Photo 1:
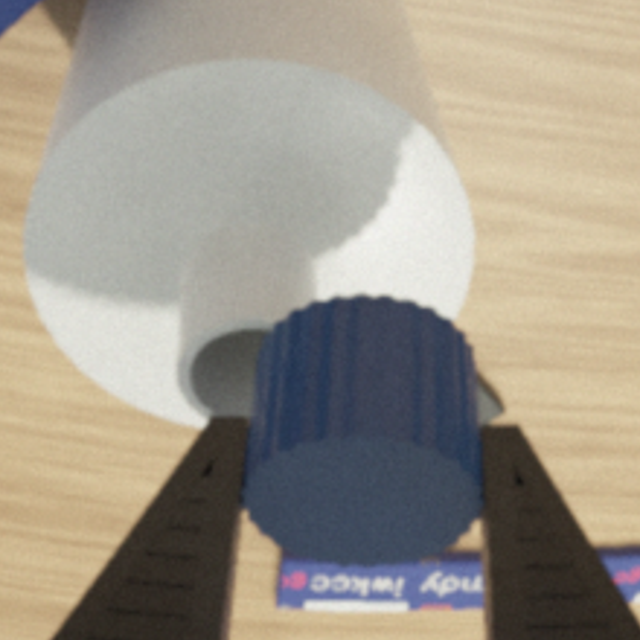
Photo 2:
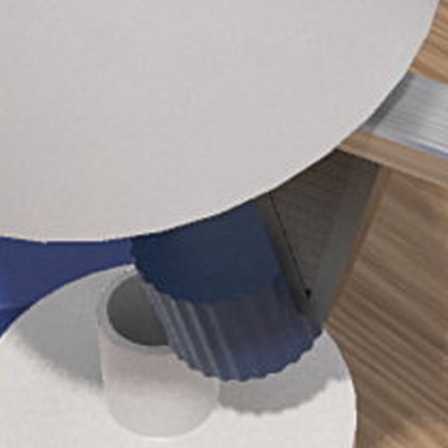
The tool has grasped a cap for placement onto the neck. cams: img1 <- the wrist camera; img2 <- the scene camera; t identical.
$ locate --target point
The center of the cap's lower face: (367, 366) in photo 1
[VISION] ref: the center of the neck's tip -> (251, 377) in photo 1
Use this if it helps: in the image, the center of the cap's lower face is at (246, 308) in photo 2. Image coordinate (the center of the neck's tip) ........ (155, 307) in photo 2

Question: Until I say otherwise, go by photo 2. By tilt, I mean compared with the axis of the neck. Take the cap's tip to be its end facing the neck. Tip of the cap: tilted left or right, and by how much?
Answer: Right by 11°

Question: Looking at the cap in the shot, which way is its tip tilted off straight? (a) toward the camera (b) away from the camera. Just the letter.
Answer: b

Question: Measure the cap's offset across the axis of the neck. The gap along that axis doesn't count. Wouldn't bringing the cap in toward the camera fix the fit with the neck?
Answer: No
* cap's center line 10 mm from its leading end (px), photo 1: (364, 437)
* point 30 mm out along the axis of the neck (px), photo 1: (256, 570)
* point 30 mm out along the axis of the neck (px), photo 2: (146, 160)
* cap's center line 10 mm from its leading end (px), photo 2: (231, 267)
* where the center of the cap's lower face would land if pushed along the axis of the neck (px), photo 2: (246, 326)
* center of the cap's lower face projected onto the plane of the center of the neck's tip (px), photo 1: (363, 344)

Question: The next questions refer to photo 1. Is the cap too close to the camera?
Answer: Yes.

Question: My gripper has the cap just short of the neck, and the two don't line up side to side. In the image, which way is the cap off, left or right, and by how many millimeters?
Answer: Right, 12.9 mm

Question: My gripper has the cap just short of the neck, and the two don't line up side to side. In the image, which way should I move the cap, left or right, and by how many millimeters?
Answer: Left, 12.9 mm
